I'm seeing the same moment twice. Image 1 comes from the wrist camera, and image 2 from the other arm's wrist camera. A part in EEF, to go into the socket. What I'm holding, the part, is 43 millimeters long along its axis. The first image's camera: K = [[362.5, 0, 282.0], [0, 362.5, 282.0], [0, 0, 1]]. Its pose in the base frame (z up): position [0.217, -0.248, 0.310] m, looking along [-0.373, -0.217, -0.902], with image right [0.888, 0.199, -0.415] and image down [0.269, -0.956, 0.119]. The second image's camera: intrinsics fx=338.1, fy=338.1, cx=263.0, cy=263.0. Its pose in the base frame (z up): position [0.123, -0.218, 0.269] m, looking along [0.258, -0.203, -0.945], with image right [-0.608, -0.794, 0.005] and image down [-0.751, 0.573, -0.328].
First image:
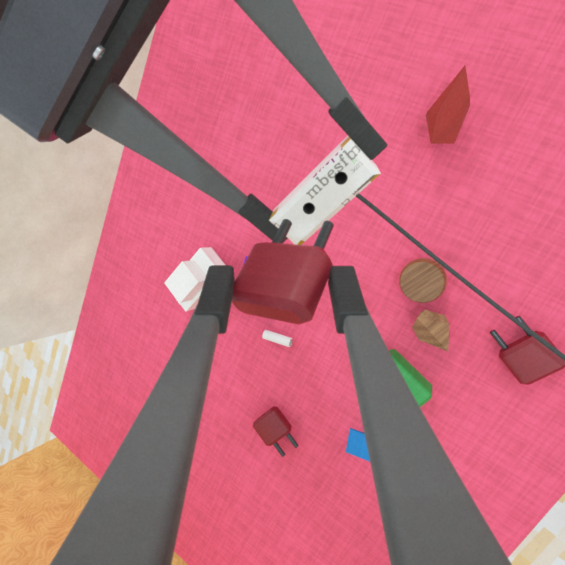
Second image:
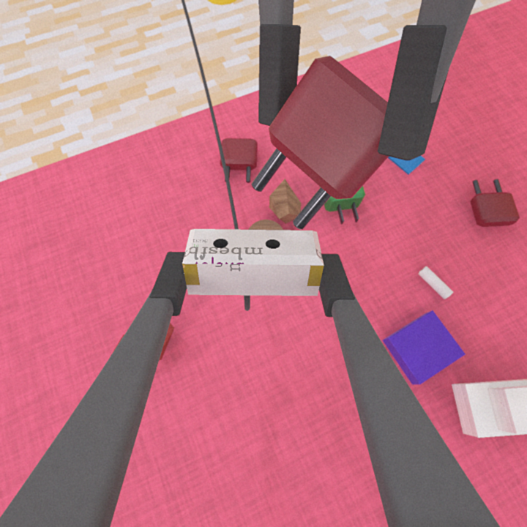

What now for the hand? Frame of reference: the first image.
Tilt the part's tail end 15 deg right and 32 deg toward the camera, pivoting on its leading end. Turn it 32 deg counterclockwise, as seen from its tail end. Move the part 5.7 mm right and 8.2 mm toward the camera. Then slide it straight in.
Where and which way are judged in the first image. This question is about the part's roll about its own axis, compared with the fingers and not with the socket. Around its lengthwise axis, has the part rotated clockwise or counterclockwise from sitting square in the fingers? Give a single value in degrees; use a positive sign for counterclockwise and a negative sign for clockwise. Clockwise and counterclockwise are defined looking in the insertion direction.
23
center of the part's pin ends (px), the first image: (307, 222)
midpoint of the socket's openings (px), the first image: (324, 193)
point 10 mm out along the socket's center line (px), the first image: (324, 200)
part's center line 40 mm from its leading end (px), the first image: (269, 304)
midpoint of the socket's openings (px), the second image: (246, 243)
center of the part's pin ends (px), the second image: (276, 207)
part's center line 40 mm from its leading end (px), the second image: (359, 99)
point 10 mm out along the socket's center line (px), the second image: (246, 221)
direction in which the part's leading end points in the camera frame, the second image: [-0.57, 0.69, 0.45]
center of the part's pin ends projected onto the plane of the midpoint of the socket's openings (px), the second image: (274, 242)
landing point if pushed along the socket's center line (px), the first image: (309, 210)
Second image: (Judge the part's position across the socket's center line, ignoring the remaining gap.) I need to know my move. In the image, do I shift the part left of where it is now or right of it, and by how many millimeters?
Left of it, 10.0 mm
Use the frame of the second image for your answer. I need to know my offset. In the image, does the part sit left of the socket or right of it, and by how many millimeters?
Right of it, 10.0 mm
